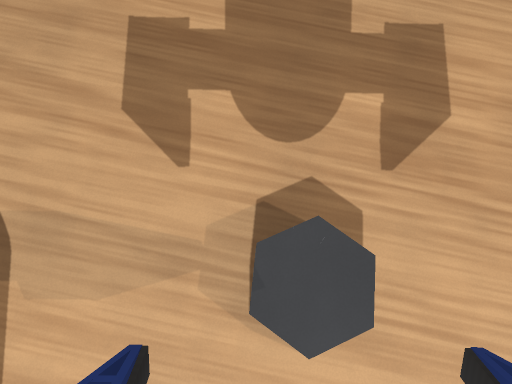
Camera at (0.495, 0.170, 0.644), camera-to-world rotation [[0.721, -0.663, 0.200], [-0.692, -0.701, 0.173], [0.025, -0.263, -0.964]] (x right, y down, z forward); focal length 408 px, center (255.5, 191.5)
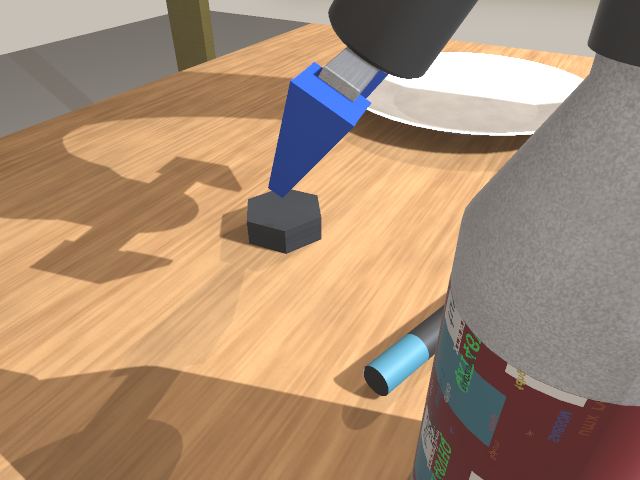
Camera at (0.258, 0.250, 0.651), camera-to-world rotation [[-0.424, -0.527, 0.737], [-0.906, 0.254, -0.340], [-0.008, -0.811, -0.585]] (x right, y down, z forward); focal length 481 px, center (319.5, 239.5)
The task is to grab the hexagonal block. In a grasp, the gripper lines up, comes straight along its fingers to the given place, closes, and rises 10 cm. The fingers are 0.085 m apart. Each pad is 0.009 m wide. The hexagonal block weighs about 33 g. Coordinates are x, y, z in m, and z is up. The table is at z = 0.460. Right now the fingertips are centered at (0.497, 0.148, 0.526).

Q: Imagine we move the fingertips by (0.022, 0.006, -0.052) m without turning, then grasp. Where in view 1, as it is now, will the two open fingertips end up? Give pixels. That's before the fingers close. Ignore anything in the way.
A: (210, 290) and (418, 292)

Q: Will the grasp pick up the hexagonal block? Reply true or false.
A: true
